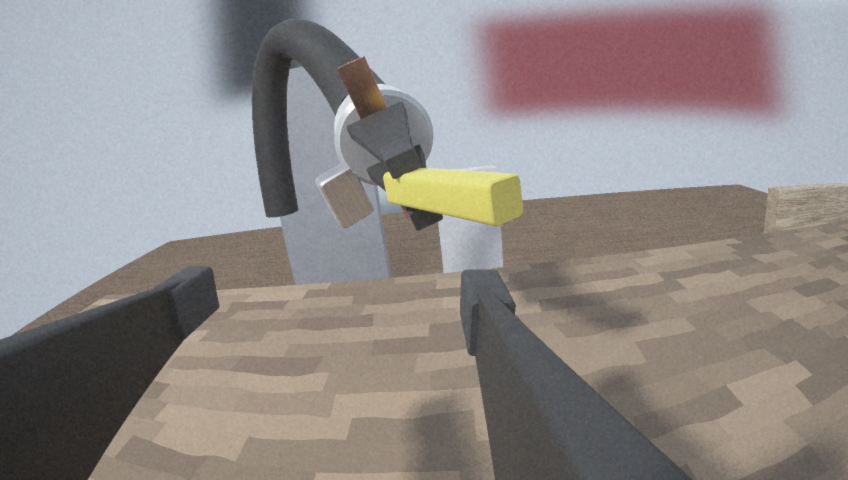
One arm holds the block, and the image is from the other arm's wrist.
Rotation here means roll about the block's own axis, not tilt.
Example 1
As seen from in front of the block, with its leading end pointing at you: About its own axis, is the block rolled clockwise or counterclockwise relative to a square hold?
Clockwise
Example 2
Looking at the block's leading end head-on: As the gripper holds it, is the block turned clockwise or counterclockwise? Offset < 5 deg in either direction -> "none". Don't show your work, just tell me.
Clockwise
